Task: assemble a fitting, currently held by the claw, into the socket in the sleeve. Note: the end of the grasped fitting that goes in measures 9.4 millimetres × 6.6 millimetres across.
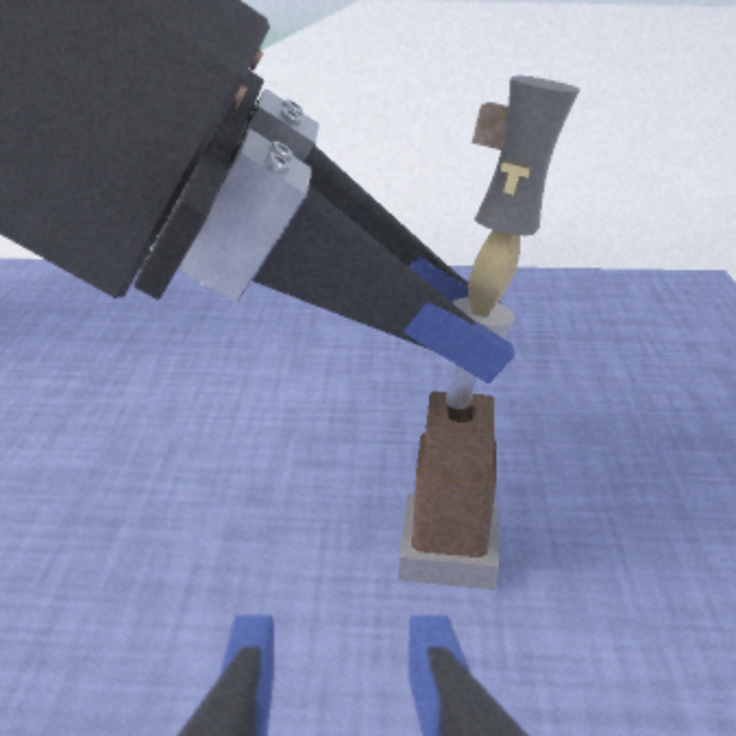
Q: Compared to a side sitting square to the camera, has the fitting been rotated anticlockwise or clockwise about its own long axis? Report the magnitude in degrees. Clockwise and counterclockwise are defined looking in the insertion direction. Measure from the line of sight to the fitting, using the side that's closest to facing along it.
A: Unclear from this view: somewhere between 20° clockwise and 10° anticlockwise. A closer look or another angle would help.

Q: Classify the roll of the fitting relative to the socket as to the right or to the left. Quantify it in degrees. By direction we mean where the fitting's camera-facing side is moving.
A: Can't tell exactly from this view: somewhere between 24° left and 5° right. I'd look again from closer, or from another side.

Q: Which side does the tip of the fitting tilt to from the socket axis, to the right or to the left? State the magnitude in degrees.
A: left, 9°

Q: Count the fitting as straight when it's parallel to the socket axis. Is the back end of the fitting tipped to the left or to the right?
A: right

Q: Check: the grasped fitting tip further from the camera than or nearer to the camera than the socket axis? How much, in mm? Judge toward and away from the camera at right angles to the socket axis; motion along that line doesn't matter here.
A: further, 4 mm

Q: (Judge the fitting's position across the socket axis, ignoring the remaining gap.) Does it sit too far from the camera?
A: Yes.

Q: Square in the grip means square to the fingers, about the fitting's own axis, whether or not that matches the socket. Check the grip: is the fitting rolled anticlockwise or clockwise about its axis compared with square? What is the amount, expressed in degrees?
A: Can't tell exactly from this view: probably between 25° clockwise and 4° anticlockwise. A closer look or another angle would help.

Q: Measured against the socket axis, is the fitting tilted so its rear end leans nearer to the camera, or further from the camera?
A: further

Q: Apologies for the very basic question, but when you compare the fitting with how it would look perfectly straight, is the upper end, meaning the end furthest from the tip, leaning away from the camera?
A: Yes

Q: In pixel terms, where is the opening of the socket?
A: (461, 411)

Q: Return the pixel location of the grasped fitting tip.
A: (457, 401)

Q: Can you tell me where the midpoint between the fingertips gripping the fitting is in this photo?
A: (495, 341)

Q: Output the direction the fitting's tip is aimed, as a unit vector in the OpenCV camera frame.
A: [-0.16, 0.85, 0.50]

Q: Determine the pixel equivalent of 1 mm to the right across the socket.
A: 3.6

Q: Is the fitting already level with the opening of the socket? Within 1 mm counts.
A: yes

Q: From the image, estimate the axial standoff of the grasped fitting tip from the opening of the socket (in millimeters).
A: 1 mm

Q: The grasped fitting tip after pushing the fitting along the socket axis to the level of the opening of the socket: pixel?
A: (457, 404)

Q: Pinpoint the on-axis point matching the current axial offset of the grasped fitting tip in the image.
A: (461, 409)

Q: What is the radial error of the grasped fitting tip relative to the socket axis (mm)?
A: 4 mm
